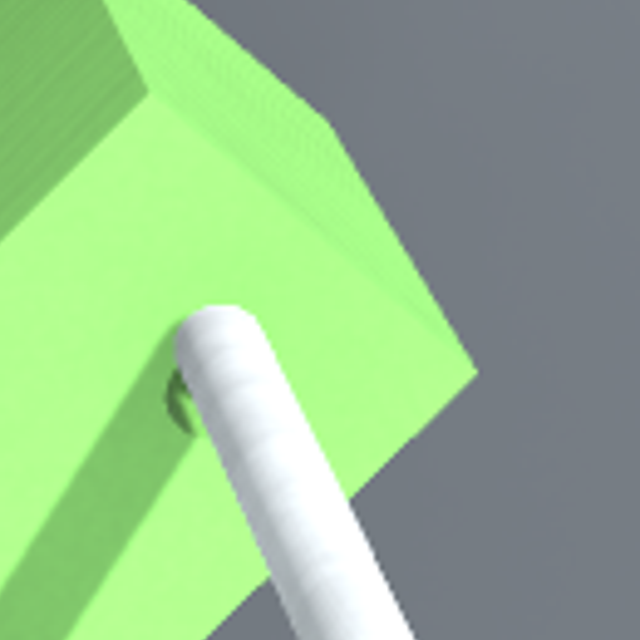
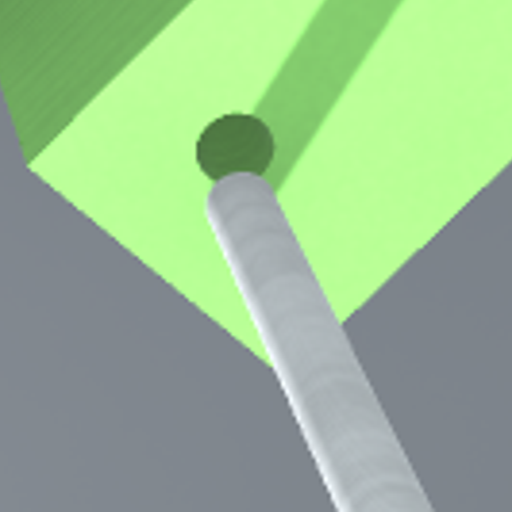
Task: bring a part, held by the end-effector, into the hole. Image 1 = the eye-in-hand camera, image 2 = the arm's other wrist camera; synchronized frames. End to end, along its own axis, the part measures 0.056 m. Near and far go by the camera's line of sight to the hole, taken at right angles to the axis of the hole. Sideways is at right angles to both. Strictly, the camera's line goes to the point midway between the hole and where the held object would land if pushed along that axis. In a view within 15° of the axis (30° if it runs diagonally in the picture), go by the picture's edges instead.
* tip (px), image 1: [218, 345]
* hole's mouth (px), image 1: [215, 394]
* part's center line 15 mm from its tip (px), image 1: [287, 494]
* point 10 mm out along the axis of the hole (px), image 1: [259, 492]
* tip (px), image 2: [240, 204]
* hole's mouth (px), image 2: [235, 149]
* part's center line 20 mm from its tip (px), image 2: [314, 361]
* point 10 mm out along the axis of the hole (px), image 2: [269, 220]
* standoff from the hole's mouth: 1 mm
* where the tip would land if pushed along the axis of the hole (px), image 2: [236, 196]
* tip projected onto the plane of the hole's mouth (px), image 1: [213, 335]
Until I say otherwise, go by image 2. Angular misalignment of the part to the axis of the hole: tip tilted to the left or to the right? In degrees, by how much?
0°
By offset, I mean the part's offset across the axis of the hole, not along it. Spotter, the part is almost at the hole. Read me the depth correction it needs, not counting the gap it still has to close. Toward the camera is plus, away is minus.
+3 mm
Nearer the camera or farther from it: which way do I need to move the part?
Nearer the camera.
